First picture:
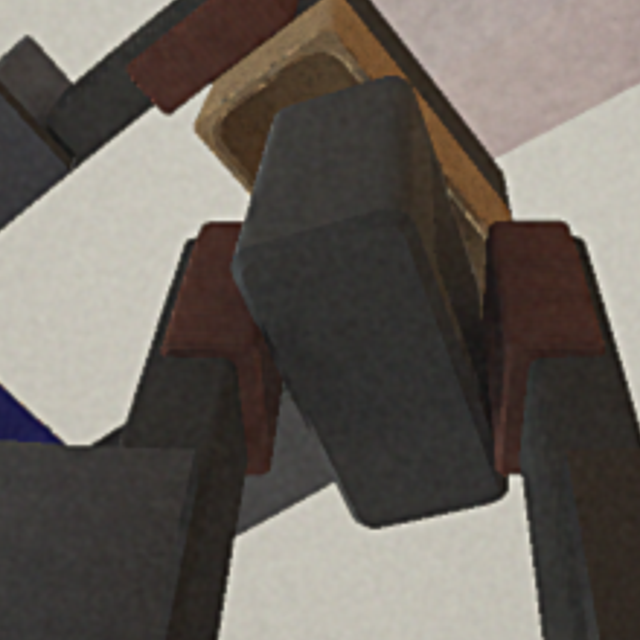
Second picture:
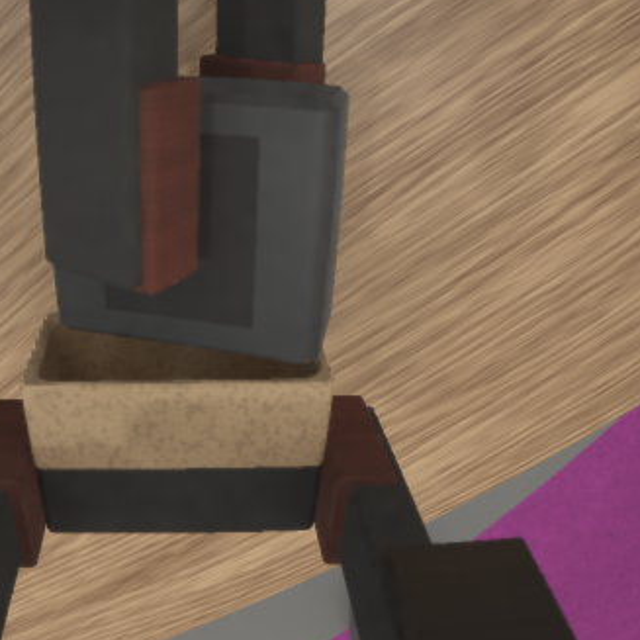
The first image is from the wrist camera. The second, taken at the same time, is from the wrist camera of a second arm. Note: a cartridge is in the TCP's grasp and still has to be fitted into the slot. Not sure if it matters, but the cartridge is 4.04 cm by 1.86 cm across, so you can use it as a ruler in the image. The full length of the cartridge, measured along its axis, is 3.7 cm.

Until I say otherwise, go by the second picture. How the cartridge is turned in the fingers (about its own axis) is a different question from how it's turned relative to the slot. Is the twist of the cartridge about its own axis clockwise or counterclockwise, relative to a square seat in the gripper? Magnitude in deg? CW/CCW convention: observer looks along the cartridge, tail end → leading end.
18 deg counterclockwise

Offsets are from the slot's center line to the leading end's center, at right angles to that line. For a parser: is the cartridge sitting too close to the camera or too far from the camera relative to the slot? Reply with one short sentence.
It is too far from the camera.

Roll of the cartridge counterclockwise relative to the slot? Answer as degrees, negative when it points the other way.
-18

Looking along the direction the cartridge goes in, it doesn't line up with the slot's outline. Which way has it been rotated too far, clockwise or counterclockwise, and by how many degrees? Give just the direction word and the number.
clockwise 18
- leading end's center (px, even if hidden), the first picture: (387, 221)
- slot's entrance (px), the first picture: (362, 202)
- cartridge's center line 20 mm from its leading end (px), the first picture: (384, 306)
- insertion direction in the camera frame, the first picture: [0.04, -0.47, 0.88]
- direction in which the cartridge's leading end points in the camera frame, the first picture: [0.04, -0.47, 0.88]
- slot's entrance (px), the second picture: (177, 342)
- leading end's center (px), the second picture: (196, 320)
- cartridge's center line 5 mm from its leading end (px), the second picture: (196, 291)
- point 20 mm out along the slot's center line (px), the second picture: (174, 220)
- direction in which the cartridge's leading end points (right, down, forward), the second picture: [0.01, 0.82, 0.57]
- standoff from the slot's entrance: 2.9 mm
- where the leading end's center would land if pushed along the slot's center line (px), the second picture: (196, 336)
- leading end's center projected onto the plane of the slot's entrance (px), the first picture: (387, 211)

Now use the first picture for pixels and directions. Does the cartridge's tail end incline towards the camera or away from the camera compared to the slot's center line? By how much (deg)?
0 deg

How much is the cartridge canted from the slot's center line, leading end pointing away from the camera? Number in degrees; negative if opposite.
0

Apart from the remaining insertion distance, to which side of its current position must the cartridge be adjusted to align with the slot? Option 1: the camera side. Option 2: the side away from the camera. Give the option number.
1

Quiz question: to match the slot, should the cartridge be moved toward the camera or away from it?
Toward it
